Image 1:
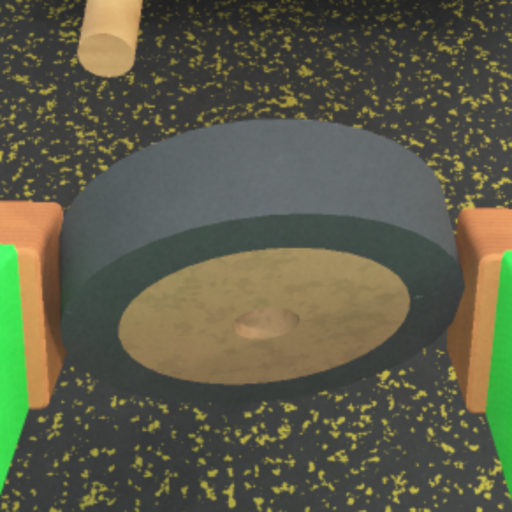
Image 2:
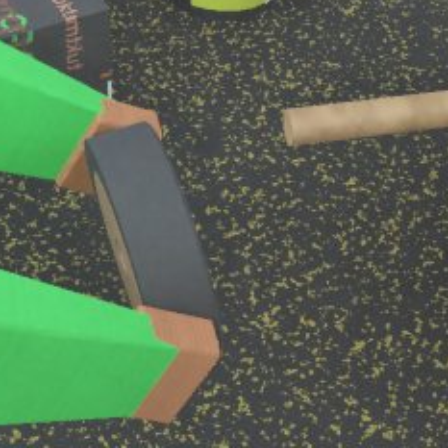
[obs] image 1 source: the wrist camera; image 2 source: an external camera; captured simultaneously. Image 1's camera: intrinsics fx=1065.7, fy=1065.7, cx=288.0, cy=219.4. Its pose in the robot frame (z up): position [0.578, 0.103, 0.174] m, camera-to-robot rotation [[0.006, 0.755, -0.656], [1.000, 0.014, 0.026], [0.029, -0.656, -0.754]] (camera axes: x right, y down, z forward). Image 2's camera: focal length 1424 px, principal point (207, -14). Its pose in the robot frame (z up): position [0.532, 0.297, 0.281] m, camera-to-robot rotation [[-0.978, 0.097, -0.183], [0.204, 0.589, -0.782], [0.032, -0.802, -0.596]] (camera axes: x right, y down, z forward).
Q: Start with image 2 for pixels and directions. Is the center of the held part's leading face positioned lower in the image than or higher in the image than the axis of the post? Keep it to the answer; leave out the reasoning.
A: lower

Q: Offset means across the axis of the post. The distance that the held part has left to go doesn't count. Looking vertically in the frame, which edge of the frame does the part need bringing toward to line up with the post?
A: The top edge

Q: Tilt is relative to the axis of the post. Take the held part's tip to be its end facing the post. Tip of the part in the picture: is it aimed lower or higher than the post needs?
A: higher

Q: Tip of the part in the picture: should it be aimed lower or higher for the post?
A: lower

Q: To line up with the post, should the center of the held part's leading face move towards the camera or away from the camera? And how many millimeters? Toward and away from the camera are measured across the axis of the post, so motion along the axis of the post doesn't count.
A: away, 10.4 mm
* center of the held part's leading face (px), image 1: (254, 232)
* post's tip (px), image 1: (106, 55)
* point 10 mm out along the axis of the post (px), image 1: (98, 104)
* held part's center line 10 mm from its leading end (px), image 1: (263, 301)
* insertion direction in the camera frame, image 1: [-0.01, -0.75, 0.66]
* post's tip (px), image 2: (287, 127)
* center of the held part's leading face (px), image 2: (183, 236)
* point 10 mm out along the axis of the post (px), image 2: (242, 133)
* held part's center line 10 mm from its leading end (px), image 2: (135, 252)
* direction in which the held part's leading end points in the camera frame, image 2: [0.94, -0.29, 0.18]
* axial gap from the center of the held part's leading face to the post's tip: 26.7 mm
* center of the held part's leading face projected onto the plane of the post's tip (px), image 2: (311, 219)
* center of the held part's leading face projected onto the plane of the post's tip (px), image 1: (257, 92)
